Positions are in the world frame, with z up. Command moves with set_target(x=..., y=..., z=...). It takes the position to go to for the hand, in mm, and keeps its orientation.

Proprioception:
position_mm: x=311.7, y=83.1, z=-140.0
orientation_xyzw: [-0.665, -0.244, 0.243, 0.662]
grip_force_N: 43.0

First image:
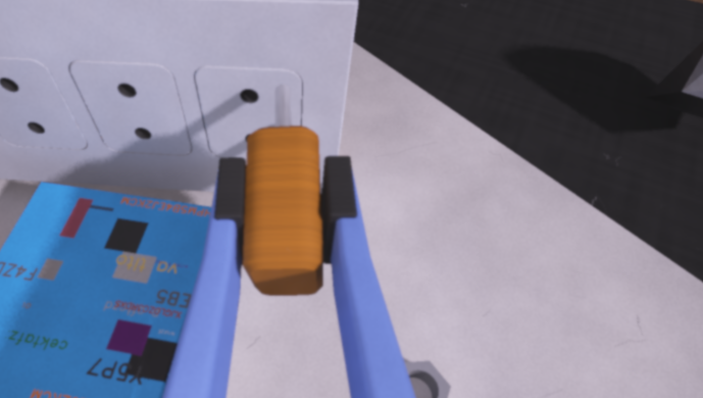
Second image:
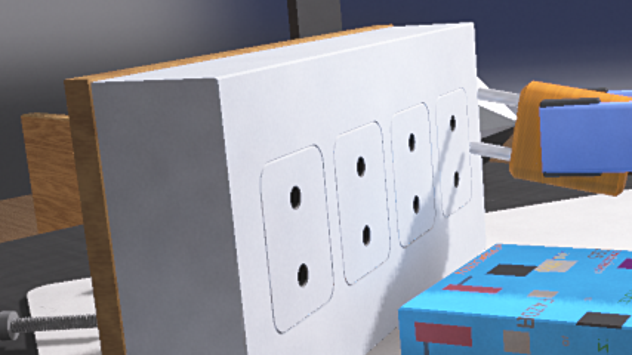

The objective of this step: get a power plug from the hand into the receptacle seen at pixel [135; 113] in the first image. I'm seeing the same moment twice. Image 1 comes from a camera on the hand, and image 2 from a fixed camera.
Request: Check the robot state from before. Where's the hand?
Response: x=311.7, y=83.1, z=-140.0
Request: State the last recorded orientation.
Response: [-0.665, -0.244, 0.243, 0.662]
